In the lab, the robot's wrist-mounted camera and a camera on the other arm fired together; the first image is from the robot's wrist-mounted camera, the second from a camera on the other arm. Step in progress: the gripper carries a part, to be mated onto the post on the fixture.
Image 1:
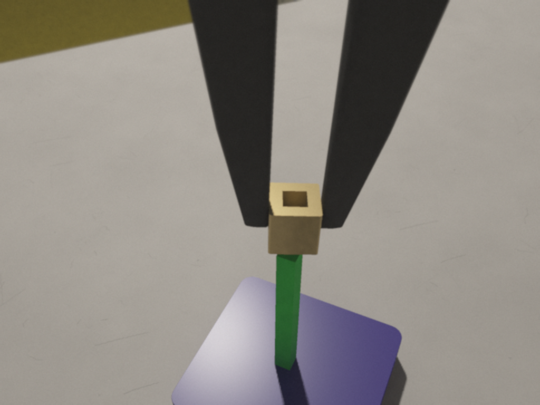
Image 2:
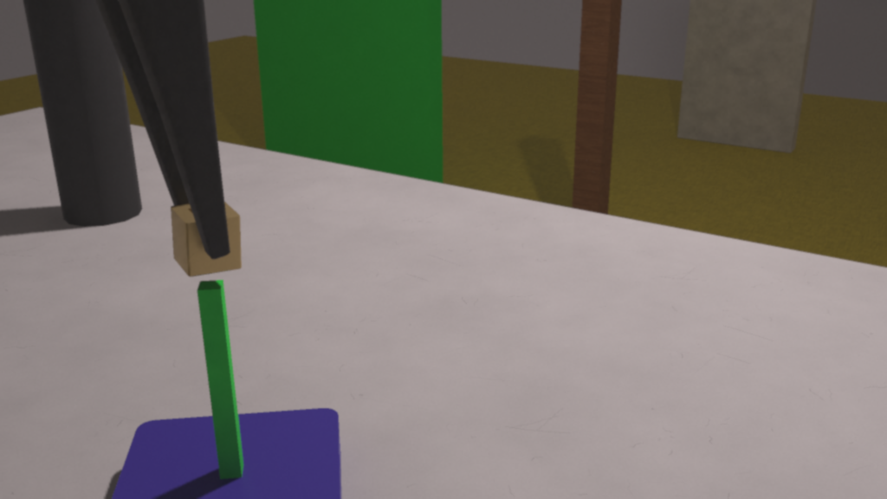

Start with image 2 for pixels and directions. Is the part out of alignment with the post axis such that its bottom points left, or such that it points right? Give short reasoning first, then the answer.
Bottom at (207, 263)
10 mm back along its center line: (205, 229)
If it were straight, that would be at (203, 229)
The difference has a component of 2.4 px right
At about 3.82 px/mm, that's 2.4 / 3.82 = 0.6 mm
Its tail end leans asin(0.6 / 10) = 3° that way, so its bottom points left
Answer: left
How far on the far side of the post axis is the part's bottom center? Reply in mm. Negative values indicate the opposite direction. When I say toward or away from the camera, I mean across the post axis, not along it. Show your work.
Image 2: bottom at (207, 263), post at (210, 284)
Image 1: bottom at (292, 237), post at (289, 252)
Let g be the gap along the axis, d the offset away from image 2's camera, and s the offset to the right in image 2
s ≈ -0.1 mm
In image 2 it looks 5.9 mm out along the axis: 0.92 g + 0.4 d = 5.9
In image 1 it looks 0.5 mm across the axis (right is positive): -0.98 d + 0.21 s = 0.5
Solving: g = 6.6 mm, d = -0.5 mm
Answer: -0.5
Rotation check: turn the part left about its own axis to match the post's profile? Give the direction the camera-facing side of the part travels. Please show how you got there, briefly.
Across its bottom, its midline runs from (180, 267) to (233, 259)
Matched to the post, that would run from (179, 263) to (234, 263)
So it's rolled about 24° right
Answer: yes
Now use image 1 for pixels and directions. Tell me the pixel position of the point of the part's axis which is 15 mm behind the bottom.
(294, 199)
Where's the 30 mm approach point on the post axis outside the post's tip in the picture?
(292, 179)
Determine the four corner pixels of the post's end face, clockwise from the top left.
(284, 242), (303, 248), (295, 262), (276, 255)
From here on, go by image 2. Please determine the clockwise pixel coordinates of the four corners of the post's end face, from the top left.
(200, 280), (223, 279), (220, 289), (196, 290)
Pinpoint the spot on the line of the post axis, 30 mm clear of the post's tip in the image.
(198, 182)
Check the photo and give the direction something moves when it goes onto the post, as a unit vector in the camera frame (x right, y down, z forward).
[0.01, 0.93, 0.38]
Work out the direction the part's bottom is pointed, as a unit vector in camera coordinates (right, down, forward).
[-0.06, 0.93, 0.37]
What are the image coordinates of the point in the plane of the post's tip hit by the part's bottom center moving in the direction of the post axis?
(210, 285)
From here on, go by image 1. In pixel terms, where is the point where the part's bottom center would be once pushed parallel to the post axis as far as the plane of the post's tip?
(291, 252)
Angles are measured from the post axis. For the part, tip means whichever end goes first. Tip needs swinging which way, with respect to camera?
Away from the camera.
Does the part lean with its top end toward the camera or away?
away
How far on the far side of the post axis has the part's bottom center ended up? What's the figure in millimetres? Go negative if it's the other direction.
-0.2
